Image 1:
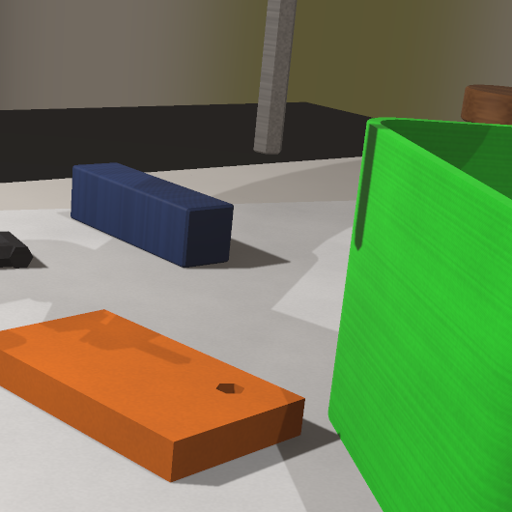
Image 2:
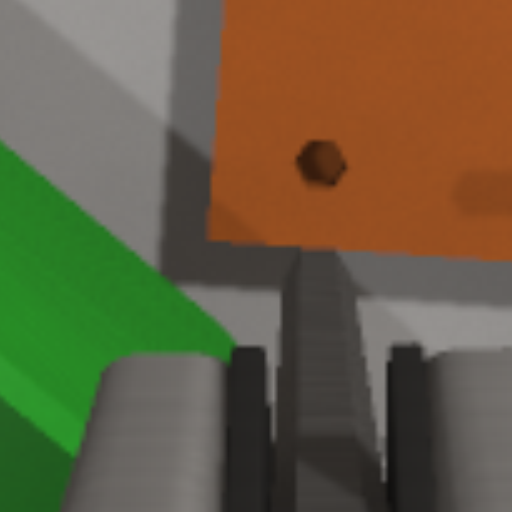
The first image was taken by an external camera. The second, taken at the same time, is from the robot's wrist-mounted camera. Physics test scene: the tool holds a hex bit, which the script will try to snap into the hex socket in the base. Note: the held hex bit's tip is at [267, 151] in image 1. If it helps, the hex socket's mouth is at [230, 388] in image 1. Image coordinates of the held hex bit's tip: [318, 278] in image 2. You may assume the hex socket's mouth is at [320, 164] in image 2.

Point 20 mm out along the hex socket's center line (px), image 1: [239, 296]
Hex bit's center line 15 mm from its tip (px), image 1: [275, 72]
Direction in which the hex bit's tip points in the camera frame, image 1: [-0.08, 0.94, 0.34]
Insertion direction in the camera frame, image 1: [-0.09, 0.93, 0.35]
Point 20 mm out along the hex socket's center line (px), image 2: [321, 188]
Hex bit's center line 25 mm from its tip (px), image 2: [321, 349]
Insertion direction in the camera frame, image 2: [-0.02, -0.07, 1.00]
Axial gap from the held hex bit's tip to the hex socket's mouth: 0.0490 m
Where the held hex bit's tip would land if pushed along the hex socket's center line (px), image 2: [317, 196]
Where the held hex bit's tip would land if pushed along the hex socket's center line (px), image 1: [243, 384]

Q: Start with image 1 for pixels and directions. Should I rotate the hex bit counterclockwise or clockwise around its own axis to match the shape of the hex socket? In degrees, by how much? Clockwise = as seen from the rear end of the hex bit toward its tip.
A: 5° clockwise

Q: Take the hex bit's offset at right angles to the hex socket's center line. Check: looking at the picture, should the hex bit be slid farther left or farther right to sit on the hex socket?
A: Farther left

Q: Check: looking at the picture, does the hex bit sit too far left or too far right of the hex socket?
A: Too far right

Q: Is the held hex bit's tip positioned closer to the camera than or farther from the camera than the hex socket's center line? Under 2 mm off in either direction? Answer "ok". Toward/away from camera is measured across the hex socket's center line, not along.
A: Farther

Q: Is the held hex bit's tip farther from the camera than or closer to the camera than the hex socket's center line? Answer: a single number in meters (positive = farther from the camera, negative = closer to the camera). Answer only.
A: +0.0027
